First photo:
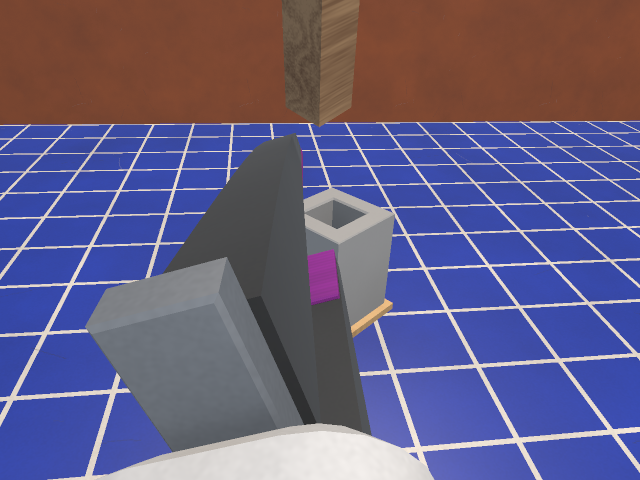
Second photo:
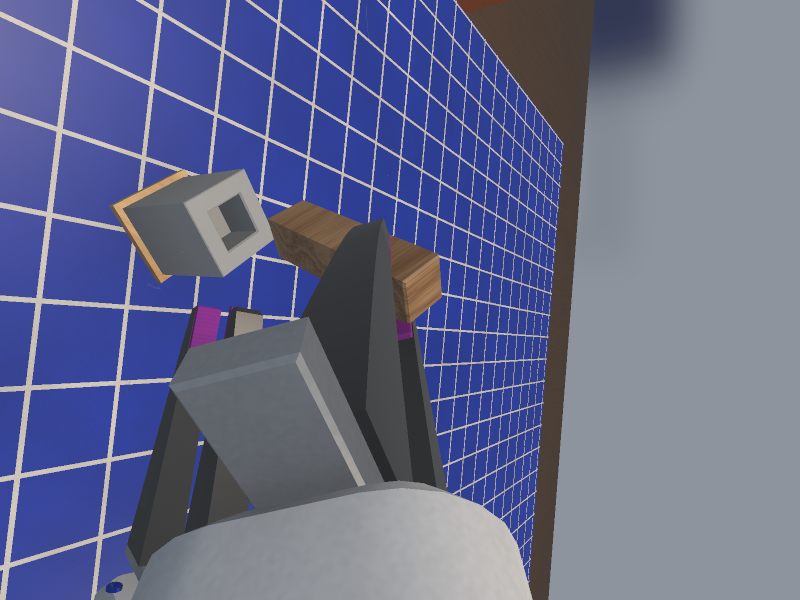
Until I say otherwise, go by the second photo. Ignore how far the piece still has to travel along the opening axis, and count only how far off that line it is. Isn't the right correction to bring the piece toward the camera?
No

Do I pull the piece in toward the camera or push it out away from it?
Push it out away from the camera, 9 mm.

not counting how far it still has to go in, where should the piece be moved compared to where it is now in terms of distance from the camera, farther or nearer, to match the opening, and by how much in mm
farther, 9 mm

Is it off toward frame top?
No

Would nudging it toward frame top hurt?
No

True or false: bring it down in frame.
False

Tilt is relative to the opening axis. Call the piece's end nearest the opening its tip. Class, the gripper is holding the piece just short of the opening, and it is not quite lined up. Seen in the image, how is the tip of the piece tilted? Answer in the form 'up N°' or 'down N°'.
up 17°

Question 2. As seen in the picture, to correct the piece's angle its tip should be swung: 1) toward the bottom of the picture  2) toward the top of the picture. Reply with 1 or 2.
1

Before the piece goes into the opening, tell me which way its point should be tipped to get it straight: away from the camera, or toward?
Toward

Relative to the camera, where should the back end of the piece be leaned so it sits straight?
Away from the camera
